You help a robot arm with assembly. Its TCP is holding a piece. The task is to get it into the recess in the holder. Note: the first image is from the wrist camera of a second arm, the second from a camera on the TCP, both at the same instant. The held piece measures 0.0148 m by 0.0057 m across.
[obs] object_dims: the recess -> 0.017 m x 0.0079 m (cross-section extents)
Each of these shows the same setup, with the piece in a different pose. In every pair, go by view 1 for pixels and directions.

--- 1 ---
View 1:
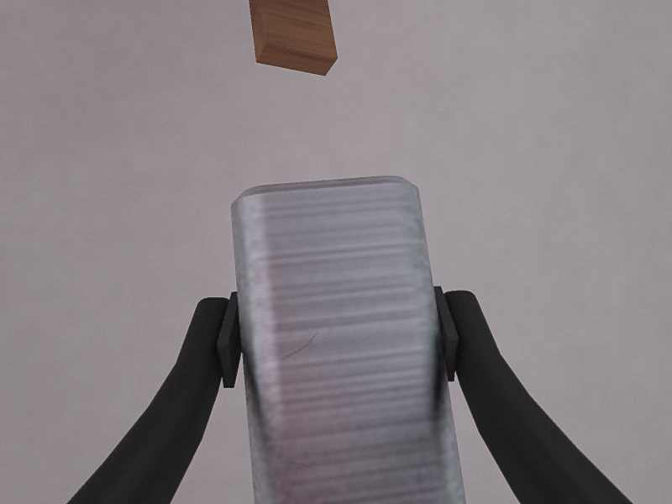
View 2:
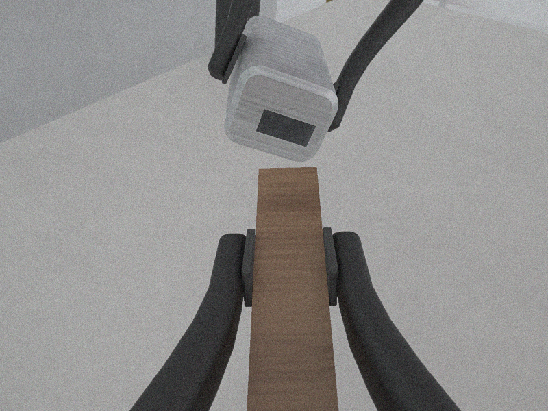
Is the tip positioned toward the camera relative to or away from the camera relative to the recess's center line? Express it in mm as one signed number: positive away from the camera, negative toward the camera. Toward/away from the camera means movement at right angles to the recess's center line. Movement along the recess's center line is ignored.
-1.0

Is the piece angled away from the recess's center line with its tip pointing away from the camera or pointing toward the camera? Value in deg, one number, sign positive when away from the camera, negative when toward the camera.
-8

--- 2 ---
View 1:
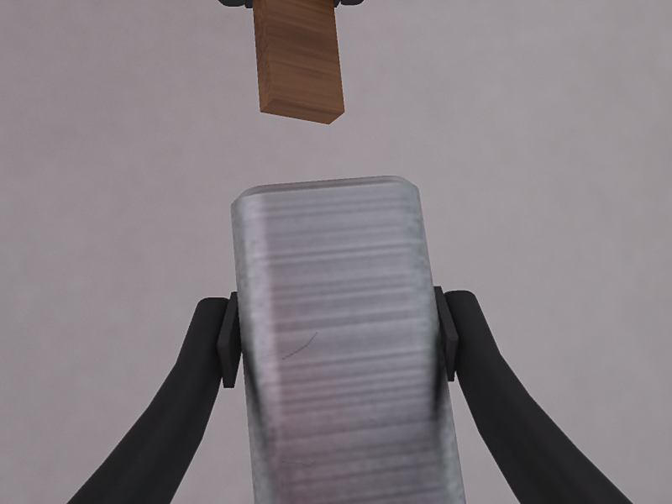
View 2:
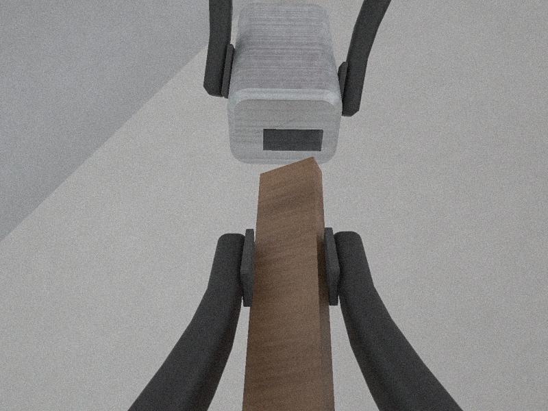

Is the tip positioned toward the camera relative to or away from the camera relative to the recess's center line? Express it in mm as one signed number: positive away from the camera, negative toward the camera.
-3.1

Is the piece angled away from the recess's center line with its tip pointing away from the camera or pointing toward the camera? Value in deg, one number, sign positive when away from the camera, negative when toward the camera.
0

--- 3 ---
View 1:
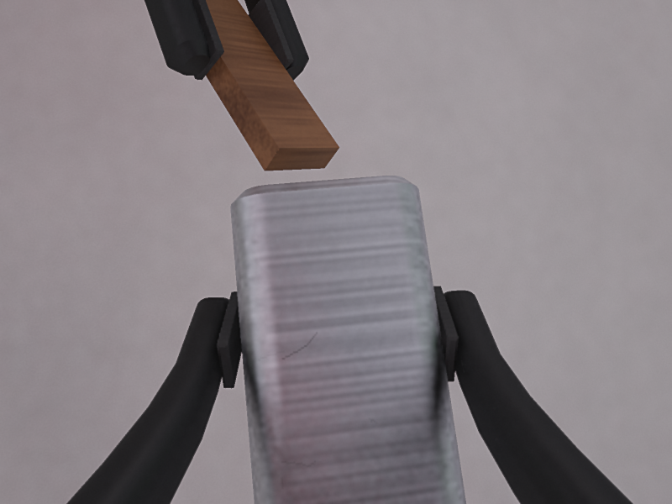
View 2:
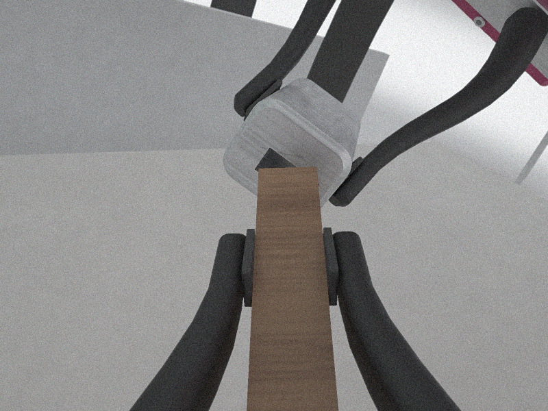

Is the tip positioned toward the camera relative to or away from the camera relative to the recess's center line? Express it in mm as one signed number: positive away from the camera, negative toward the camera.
-3.3

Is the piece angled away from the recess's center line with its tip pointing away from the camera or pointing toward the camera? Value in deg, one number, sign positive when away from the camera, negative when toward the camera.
-12

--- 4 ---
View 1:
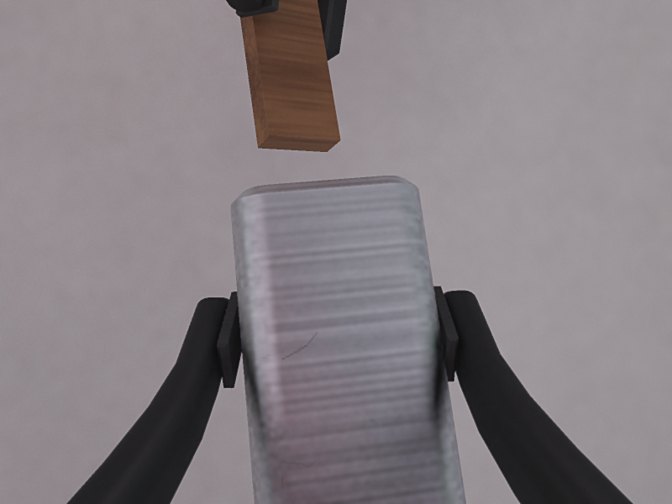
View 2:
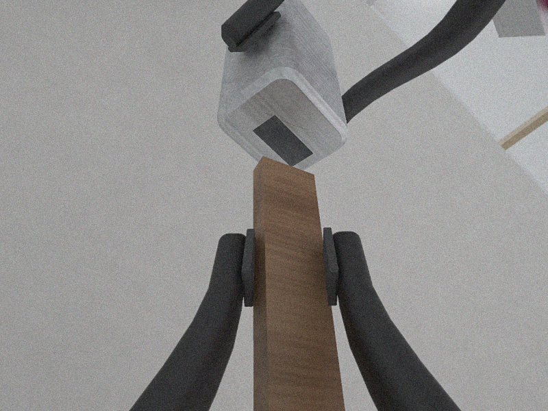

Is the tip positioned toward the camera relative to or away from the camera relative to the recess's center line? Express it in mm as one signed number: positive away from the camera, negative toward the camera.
0.3

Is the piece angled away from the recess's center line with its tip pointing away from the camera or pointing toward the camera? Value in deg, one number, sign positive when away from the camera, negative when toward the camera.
0

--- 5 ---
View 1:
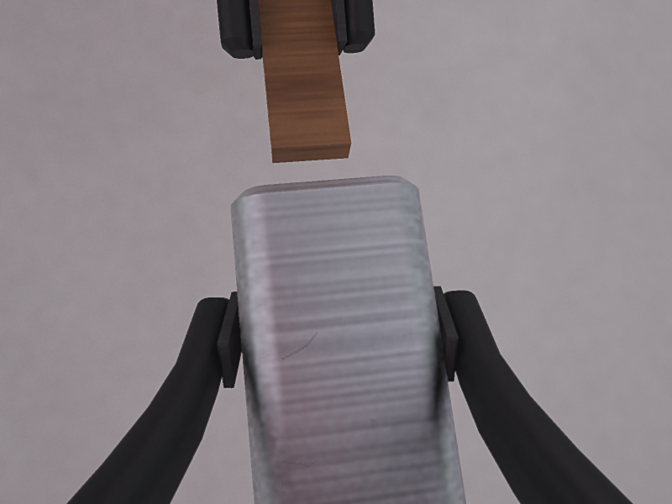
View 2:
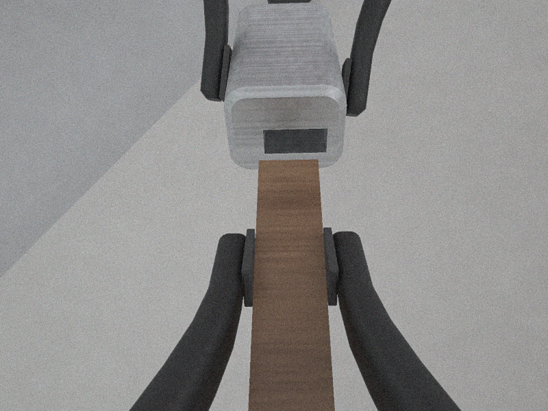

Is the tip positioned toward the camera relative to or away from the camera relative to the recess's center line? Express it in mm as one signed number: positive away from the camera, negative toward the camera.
0.6

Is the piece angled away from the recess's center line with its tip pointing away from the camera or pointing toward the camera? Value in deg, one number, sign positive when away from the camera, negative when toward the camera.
-7
